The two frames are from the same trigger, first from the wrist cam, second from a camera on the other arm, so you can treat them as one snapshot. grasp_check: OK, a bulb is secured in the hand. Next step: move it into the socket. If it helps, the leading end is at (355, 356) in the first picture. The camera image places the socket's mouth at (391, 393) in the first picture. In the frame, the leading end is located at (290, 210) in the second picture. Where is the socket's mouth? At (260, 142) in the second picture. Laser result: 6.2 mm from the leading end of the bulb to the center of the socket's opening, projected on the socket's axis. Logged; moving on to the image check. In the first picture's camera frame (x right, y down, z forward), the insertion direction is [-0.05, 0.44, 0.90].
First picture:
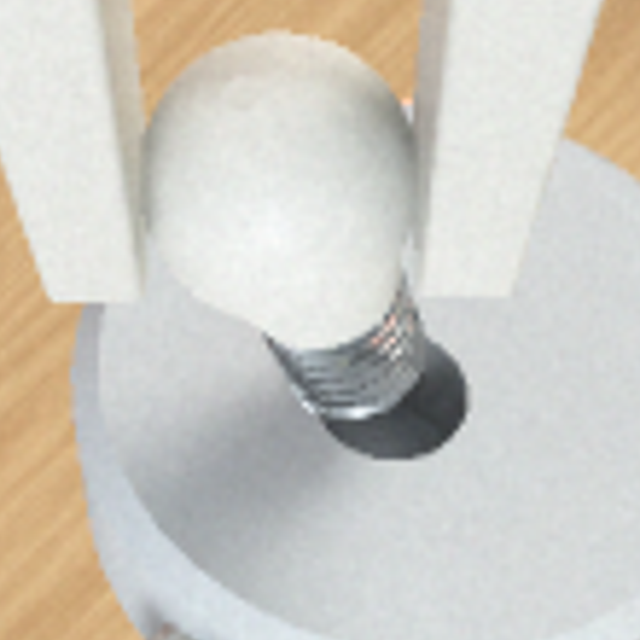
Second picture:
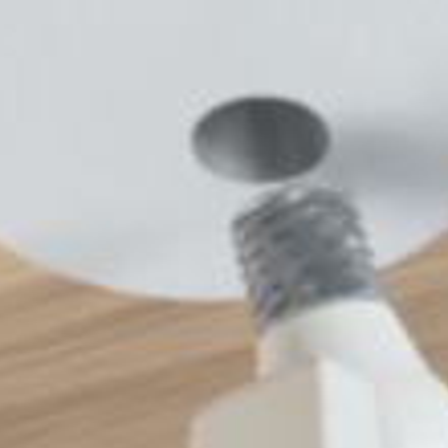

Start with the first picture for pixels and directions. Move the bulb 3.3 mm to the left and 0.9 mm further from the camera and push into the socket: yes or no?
No. That move goes the wrong way. Swing the bulb's rear end 15° to the right and 6° further from the camera, pivoting on its leading end. Move the bulb 3.3 mm to the right and 0.9 mm further from the camera. Then guide it straight in.

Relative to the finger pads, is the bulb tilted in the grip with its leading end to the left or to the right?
right

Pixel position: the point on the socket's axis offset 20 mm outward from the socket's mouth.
(413, 248)

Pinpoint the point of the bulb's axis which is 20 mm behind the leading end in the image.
(295, 217)

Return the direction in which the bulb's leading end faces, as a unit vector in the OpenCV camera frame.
[0.23, 0.38, 0.90]

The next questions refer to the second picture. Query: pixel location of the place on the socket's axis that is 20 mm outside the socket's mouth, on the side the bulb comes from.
(263, 329)

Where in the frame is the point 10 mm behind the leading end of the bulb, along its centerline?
(318, 310)

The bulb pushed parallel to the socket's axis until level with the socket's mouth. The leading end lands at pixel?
(288, 156)

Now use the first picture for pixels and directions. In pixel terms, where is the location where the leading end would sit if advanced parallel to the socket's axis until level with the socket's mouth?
(351, 397)
